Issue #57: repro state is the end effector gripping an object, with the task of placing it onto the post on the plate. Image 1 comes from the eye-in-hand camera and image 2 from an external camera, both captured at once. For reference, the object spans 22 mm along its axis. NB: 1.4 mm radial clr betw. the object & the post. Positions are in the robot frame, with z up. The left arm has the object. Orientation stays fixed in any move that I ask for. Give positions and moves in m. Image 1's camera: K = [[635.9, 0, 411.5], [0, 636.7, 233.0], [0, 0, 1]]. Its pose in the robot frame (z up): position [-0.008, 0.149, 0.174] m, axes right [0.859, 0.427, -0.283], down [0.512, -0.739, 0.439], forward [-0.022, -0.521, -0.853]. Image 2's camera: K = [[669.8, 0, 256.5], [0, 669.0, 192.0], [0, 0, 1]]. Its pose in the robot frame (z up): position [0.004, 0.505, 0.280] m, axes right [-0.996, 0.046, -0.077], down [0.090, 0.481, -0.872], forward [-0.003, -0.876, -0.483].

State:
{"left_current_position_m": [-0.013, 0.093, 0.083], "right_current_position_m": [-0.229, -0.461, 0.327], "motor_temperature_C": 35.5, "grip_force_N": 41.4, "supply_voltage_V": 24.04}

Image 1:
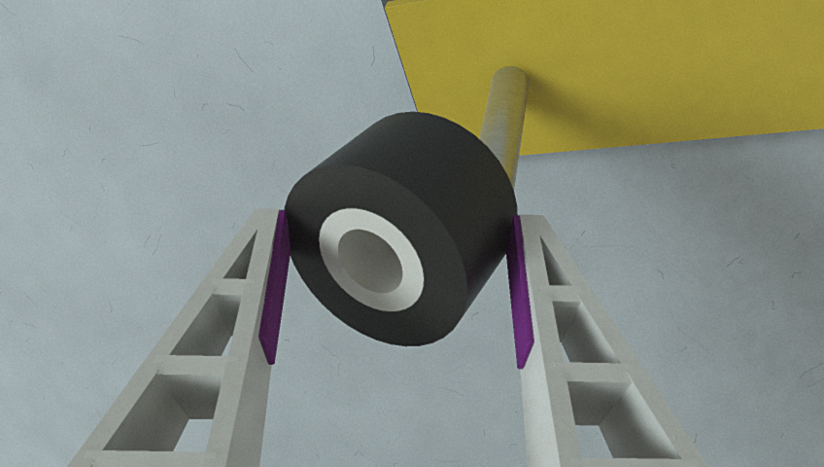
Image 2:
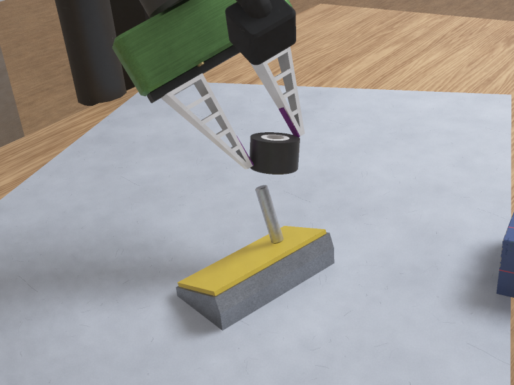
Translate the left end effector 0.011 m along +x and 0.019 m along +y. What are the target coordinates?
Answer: [-0.002, 0.112, 0.083]
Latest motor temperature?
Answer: 35.5 C
